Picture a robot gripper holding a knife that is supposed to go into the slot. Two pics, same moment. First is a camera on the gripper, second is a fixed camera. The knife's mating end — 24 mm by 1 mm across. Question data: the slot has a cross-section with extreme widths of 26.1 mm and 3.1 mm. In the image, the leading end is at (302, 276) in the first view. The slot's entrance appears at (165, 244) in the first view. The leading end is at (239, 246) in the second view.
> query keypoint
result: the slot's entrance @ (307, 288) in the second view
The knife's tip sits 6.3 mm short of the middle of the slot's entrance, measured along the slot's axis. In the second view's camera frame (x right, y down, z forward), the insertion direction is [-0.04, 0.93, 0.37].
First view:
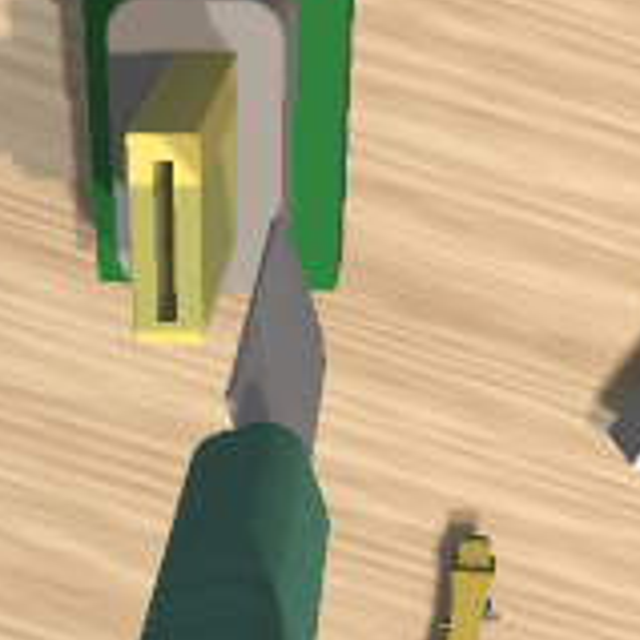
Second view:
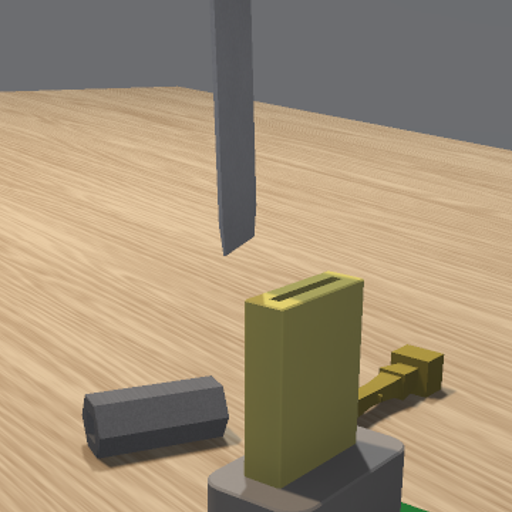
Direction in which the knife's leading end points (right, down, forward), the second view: [-0.01, 0.92, 0.38]
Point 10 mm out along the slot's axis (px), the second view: (308, 248)
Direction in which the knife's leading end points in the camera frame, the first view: [0.13, -0.59, 0.80]

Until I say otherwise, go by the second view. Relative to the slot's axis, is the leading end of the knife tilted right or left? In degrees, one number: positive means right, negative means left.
2

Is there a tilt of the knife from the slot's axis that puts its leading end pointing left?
No

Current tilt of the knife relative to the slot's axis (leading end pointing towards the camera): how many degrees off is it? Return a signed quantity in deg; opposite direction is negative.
0
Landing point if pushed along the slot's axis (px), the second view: (239, 270)
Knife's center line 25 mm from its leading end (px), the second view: (236, 145)
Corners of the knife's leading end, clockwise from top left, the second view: (224, 255), (251, 236), (253, 237), (226, 256)
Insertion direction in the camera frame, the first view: [0.15, -0.60, 0.78]
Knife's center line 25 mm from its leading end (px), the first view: (290, 341)
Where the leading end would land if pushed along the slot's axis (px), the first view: (306, 260)

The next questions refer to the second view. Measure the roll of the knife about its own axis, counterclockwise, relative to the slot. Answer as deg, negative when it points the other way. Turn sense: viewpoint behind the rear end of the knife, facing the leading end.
19
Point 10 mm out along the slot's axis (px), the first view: (154, 268)

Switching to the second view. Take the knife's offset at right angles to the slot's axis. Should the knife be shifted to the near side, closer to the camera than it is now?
Yes

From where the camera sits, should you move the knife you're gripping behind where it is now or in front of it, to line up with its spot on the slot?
In front
